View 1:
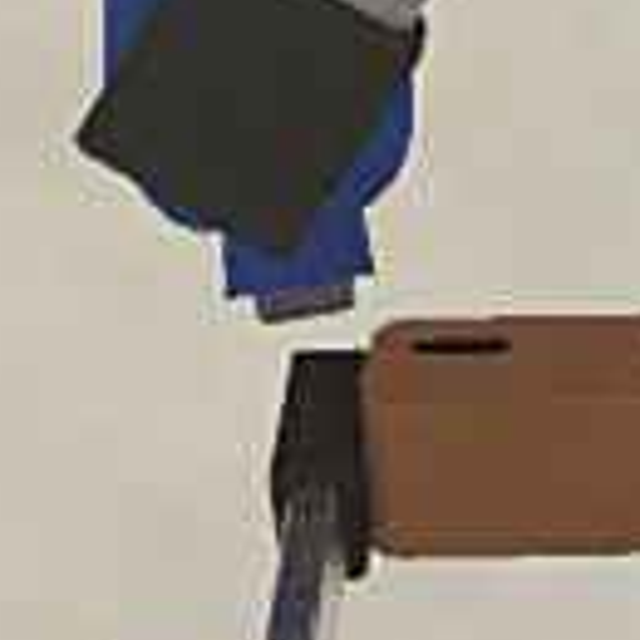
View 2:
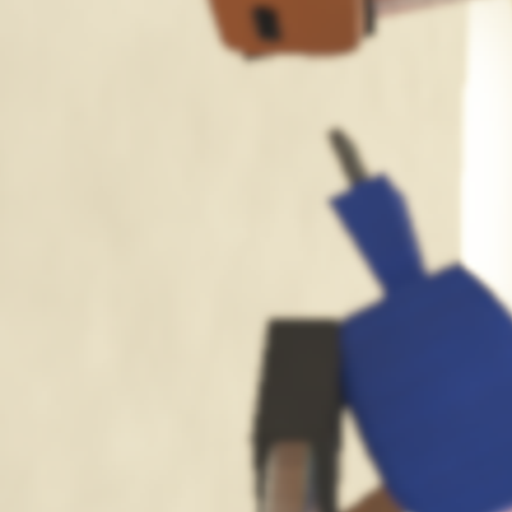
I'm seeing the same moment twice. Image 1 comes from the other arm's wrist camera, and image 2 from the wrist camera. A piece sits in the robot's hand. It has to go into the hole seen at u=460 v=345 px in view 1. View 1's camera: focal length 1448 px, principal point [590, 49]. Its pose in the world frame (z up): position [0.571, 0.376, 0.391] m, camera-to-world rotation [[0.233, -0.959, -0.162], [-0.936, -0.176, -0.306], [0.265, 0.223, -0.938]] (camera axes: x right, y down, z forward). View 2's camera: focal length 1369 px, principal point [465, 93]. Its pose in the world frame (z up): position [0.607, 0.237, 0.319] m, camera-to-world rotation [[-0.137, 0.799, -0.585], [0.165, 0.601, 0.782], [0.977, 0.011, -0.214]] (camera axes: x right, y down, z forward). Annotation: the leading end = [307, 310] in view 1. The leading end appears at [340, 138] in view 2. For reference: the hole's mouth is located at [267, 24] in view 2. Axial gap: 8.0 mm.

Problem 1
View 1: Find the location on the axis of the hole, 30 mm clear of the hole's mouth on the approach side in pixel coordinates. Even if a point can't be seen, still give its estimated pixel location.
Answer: [450, 37]
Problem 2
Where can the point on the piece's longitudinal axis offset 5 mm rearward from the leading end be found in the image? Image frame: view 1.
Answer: [300, 273]
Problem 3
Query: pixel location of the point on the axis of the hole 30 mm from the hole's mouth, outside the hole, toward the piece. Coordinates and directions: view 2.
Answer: [250, 307]
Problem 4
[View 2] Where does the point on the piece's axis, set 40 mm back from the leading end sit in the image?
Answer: [492, 477]
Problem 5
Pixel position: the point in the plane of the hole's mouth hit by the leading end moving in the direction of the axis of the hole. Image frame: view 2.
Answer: [342, 72]
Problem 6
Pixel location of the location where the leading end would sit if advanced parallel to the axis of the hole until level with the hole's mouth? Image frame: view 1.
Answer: [313, 391]
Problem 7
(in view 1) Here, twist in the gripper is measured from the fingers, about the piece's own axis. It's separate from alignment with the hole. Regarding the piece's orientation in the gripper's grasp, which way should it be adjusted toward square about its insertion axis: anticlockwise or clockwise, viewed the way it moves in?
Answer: Clockwise
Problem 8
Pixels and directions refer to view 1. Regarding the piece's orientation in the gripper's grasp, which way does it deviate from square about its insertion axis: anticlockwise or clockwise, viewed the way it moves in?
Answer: Anticlockwise
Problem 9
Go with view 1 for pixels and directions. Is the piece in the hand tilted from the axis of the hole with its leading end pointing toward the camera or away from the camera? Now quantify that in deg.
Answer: Away, 24°
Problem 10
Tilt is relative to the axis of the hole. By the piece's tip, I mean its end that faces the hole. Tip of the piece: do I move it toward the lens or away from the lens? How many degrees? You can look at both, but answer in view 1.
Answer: Toward the lens, 24°
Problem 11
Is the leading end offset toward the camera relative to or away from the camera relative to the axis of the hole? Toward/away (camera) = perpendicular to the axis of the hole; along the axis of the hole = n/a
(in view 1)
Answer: Toward
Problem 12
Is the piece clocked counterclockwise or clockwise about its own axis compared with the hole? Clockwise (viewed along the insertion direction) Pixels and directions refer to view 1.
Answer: Counterclockwise
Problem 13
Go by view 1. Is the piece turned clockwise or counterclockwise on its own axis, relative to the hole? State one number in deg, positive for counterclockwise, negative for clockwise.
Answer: 12
